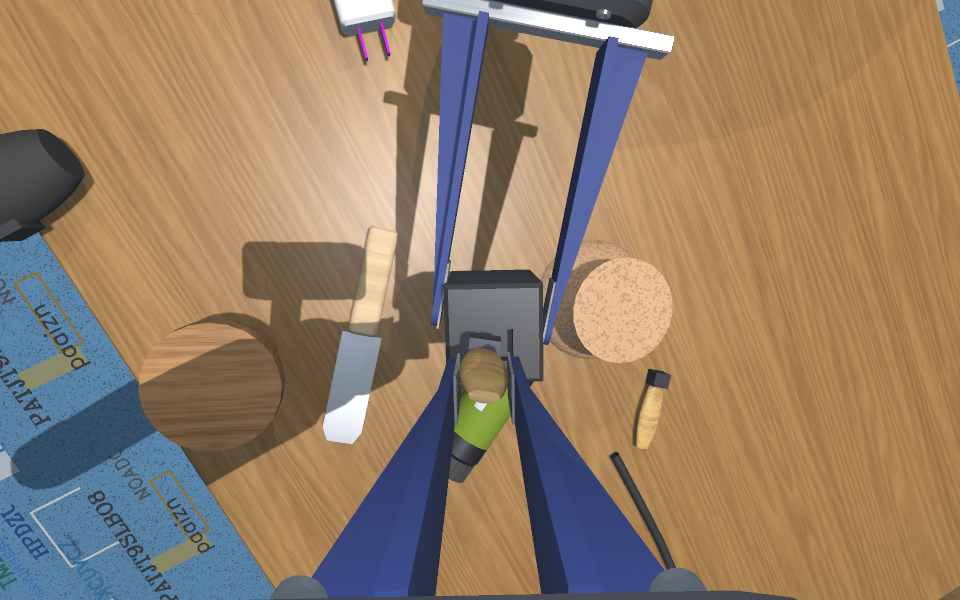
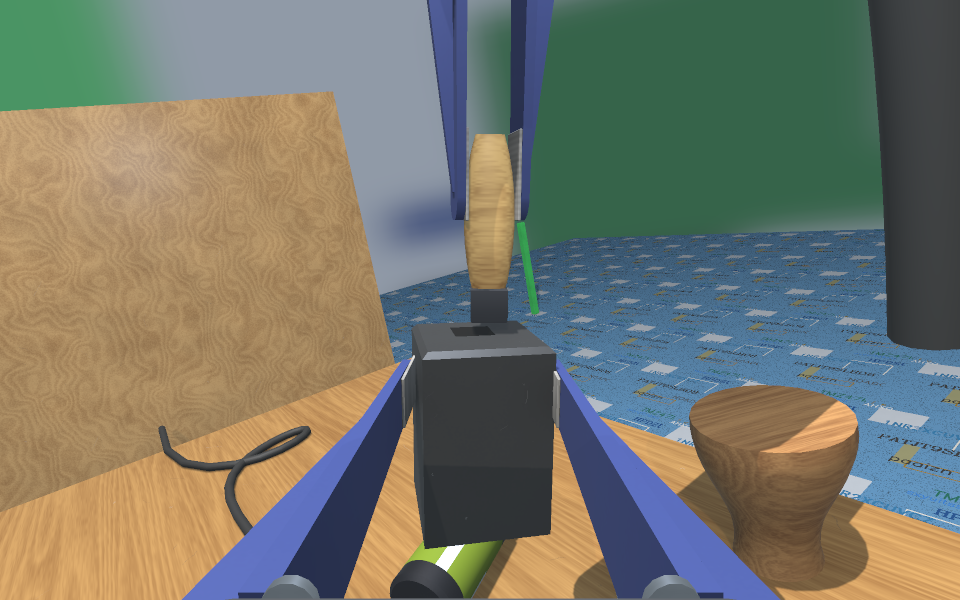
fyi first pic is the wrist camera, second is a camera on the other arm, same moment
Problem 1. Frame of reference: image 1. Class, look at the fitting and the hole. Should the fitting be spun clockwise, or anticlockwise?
anticlockwise
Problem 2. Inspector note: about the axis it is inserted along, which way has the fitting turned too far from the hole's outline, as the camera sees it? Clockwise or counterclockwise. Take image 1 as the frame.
clockwise
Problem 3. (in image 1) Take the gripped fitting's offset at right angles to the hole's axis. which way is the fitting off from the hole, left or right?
left
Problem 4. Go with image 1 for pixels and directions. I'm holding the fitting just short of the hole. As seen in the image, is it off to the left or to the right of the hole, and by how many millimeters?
To the left, 5.1 mm
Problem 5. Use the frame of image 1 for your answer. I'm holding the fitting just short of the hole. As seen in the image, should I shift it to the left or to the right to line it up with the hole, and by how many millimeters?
To the right, 5.1 mm
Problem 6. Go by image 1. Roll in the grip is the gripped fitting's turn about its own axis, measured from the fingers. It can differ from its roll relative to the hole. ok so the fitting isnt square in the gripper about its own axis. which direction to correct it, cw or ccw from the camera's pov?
ccw
